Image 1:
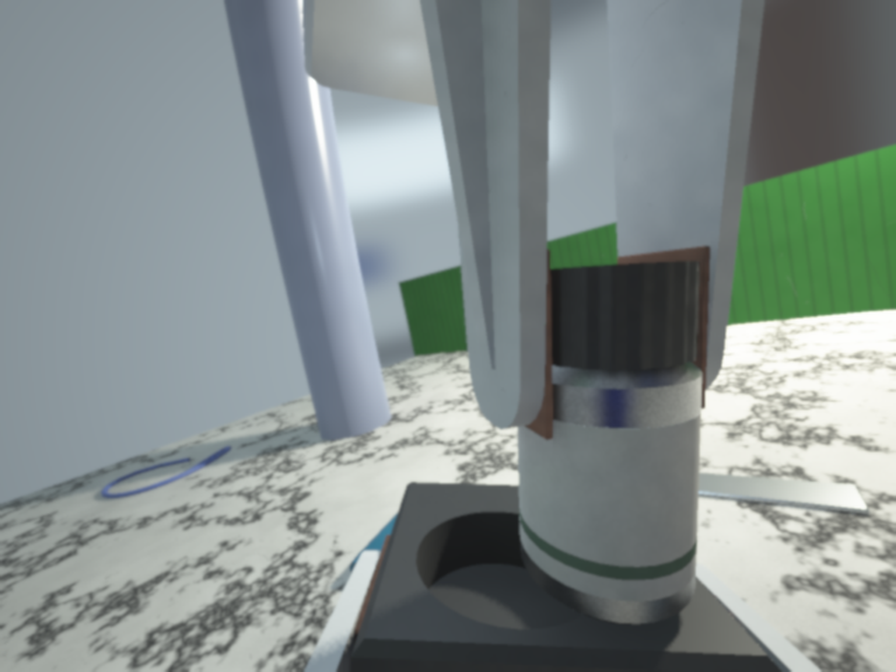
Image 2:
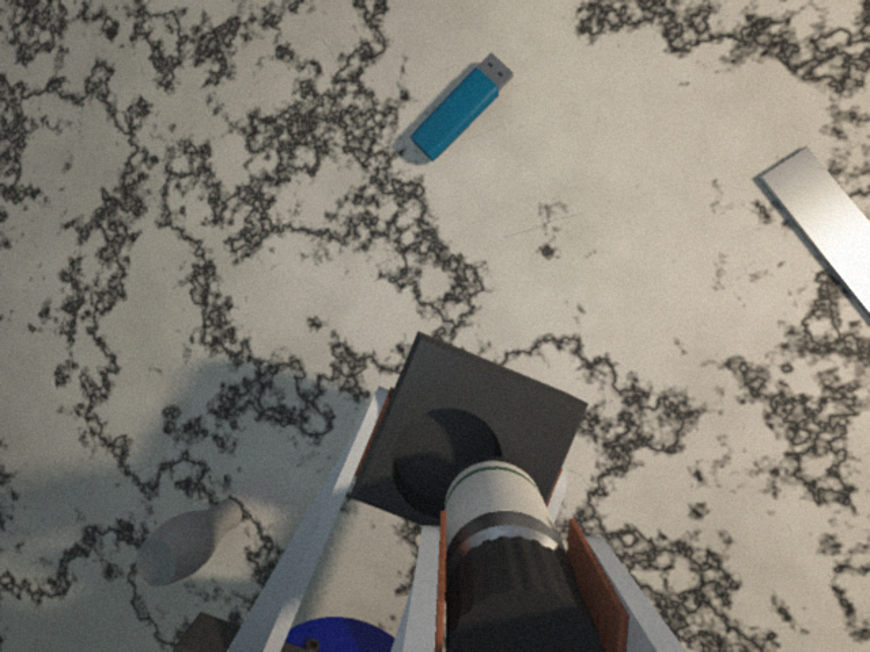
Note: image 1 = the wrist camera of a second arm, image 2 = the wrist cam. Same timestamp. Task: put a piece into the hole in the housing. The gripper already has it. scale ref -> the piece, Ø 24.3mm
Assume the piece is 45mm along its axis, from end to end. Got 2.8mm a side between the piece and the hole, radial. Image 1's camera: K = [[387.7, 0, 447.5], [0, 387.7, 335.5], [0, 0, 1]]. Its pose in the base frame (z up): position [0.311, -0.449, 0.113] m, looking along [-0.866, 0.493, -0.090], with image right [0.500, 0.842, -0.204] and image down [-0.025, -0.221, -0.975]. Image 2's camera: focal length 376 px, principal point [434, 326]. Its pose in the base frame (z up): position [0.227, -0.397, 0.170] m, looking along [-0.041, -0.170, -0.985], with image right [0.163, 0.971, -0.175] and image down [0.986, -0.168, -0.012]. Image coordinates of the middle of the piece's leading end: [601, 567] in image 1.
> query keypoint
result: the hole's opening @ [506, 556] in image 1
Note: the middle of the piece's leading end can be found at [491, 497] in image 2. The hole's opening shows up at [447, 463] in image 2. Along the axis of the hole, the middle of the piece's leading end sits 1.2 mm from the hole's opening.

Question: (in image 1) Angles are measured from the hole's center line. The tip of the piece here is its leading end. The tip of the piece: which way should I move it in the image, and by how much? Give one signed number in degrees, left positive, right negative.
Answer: 2°
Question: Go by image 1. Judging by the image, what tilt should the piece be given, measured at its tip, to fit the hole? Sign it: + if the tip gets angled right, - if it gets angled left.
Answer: -2°
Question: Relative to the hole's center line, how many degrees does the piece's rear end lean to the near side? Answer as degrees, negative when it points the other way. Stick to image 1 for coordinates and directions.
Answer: 5
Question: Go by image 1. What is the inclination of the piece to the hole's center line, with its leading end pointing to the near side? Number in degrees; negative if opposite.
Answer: -5
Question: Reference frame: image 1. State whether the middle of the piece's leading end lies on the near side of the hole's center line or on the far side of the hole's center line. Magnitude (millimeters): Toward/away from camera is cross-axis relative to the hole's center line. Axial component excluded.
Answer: 0.2 mm to the near side
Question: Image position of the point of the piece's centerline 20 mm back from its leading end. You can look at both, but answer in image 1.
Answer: [601, 442]
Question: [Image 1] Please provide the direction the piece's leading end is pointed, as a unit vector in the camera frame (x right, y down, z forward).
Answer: [0.05, 0.99, 0.12]
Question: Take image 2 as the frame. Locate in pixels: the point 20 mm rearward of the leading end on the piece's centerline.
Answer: [501, 547]
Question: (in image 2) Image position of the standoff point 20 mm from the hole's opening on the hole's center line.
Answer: [454, 500]
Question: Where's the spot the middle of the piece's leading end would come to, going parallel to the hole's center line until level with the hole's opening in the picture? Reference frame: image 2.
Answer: [490, 495]
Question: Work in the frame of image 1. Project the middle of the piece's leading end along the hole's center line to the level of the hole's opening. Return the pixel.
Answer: [601, 574]
